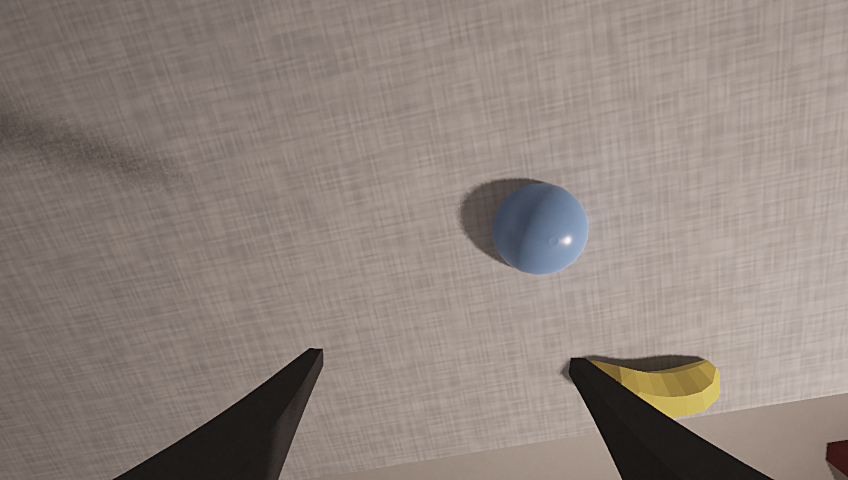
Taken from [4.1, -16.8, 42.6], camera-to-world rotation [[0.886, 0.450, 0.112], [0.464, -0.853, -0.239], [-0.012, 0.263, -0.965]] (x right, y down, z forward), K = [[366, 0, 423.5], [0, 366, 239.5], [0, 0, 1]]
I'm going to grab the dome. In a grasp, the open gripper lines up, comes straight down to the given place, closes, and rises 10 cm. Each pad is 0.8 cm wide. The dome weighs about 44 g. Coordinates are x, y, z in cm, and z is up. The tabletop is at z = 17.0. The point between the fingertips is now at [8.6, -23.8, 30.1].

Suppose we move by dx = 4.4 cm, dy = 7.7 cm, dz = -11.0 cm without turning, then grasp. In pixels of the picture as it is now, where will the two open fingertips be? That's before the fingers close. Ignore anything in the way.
[481, 194] and [630, 199]

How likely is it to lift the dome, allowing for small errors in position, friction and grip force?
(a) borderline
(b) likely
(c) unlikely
c

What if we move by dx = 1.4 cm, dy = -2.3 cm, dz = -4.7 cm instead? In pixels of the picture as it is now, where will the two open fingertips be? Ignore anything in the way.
[354, 350] and [535, 356]

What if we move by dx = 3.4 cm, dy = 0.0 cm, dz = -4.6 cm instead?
[407, 332] and [591, 339]

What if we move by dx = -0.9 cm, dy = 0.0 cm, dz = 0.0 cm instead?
[301, 346] and [549, 354]

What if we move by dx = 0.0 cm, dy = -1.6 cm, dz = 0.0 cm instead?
[307, 386] and [547, 395]
